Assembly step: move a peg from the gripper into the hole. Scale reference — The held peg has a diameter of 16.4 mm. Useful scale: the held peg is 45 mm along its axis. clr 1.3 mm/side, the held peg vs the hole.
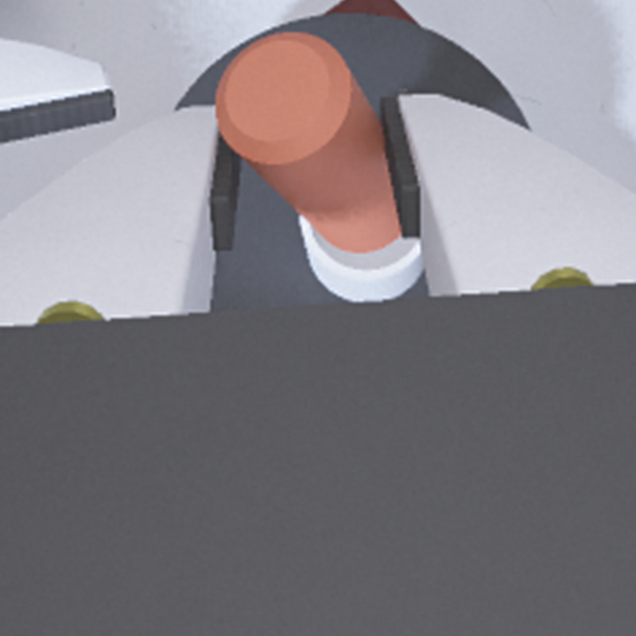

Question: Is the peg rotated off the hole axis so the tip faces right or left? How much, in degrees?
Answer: right, 12 degrees
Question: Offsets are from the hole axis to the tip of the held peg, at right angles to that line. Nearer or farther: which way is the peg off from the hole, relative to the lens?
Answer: Nearer
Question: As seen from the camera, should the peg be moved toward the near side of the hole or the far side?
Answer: far
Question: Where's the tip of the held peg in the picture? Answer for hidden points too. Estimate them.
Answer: (366, 203)
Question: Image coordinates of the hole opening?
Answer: (366, 212)
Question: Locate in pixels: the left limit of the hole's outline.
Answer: (308, 215)
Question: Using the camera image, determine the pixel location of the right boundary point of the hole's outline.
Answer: (425, 208)
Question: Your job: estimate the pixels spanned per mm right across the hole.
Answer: 6.2
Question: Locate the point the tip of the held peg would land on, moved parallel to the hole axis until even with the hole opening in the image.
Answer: (367, 223)
